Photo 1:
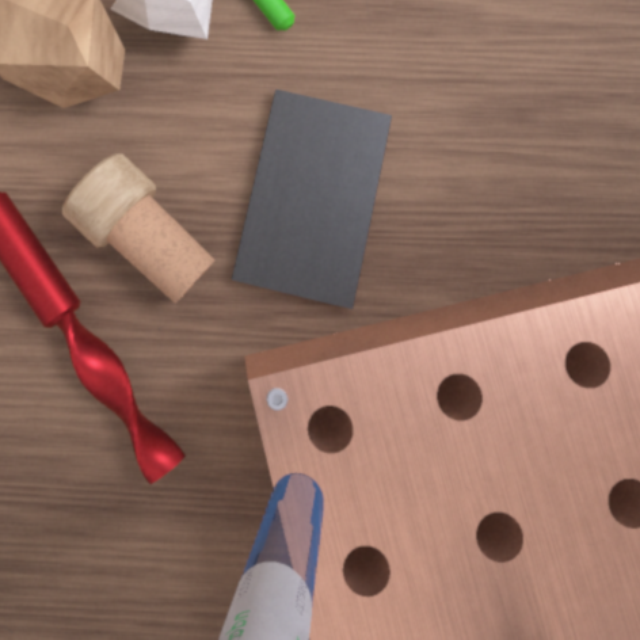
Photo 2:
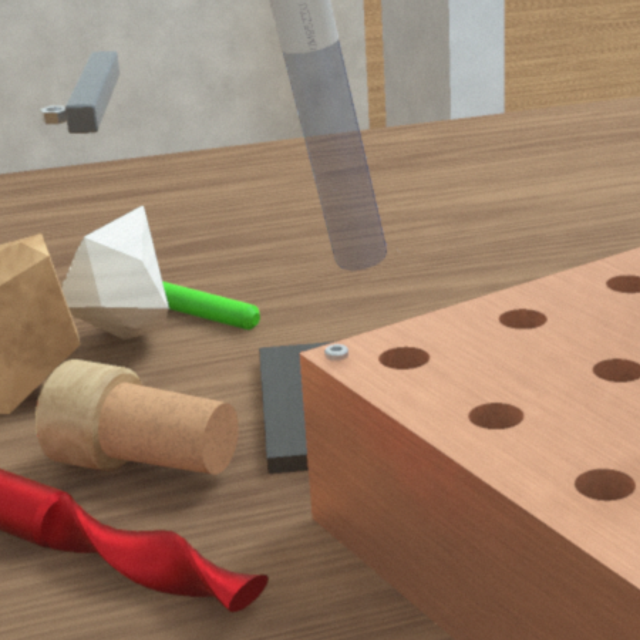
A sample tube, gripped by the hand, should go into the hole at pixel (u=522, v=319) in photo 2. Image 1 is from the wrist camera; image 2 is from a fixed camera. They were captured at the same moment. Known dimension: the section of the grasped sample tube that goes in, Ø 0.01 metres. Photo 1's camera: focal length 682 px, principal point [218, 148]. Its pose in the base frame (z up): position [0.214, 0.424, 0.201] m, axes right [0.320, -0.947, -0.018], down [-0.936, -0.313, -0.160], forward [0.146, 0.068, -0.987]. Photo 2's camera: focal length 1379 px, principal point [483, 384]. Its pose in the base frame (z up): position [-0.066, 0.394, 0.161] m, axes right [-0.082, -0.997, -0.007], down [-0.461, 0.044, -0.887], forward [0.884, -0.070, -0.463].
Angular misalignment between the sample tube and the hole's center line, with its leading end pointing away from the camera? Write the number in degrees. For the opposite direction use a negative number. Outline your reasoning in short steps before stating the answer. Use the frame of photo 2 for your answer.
If it were straight, the sample tube would be seen about 68° from end-on
It's seen about 66° from end-on
Its tail end leans 68 - 66 = 2° towards the camera, so its leading end points away from the camera
So: +2

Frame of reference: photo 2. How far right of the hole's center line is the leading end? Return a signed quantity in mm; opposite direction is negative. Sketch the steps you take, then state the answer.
Leading end at [362, 259], hole at [522, 319]
Gap along the axis ≈ 25.7 mm
Pushed straight in, it lands at [368, 381]
Its miss has a component of 155.4 px left
Scale that way ≈ 4.87 px/mm
Offset = 155.4 / 4.87 = 31.9 mm
So: -31.9

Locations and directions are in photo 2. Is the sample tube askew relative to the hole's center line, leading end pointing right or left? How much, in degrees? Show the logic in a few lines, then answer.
Leading end at [362, 259]
30 mm back along its center line: [325, 108]
If it were straight, that would be at [354, 102]
The difference has a component of 28.1 px left
At about 5.65 px/mm, that's 28.1 / 5.65 = 5.0 mm
Its tail end leans asin(5.0 / 30) = 10° that way, so its leading end points right
So: Right, 10 deg

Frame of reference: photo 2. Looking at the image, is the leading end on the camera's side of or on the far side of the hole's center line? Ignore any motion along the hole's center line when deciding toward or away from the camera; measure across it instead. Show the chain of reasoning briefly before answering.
Photo 2: leading end at [362, 259], hole at [522, 319]
Photo 1: leading end at [298, 499], hole at [459, 397]
Let g be the gap along the axis, d the offset away from photo 2's camera, and s the offset to the right in photo 2
s ≈ -31.9 mm
In photo 2 it looks 11.0 mm out along the axis: 0.91 g + 0.42 d + 0.02 s = 11.0
In photo 1 it looks 32.3 mm across the axis (down is positive): -0.99 d - 0.16 s = 32.3
Solving: g = 25.5 mm, d = -27.5 mm
So: Camera's side
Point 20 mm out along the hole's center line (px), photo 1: [492, 416]
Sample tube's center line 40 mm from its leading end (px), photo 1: [275, 597]
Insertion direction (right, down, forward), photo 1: [0.02, 0.16, 0.99]
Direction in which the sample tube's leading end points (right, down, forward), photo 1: [0.19, 0.17, 0.97]
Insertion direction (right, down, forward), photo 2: [0.01, 0.89, 0.46]
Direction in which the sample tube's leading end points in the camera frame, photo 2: [0.17, 0.85, 0.51]
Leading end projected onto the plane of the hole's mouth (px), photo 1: [287, 460]

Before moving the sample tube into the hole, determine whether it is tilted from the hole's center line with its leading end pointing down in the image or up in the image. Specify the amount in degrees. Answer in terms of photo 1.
Down, 1 deg
